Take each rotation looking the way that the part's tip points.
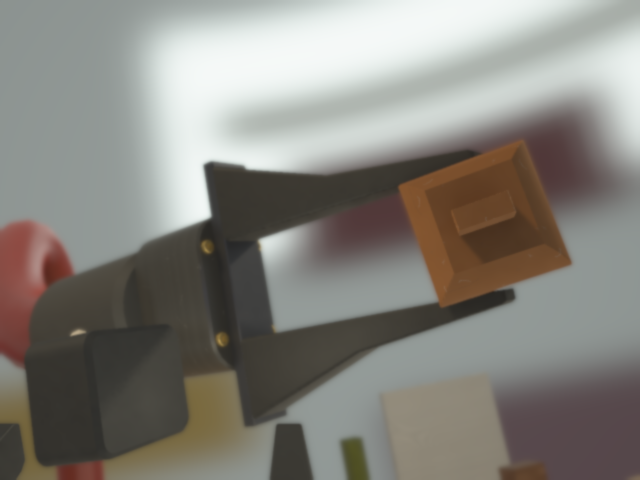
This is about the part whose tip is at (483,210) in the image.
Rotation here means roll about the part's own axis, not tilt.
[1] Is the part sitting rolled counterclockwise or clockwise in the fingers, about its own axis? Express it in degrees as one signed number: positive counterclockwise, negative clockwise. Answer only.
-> -8
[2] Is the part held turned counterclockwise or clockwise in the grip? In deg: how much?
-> 8° clockwise
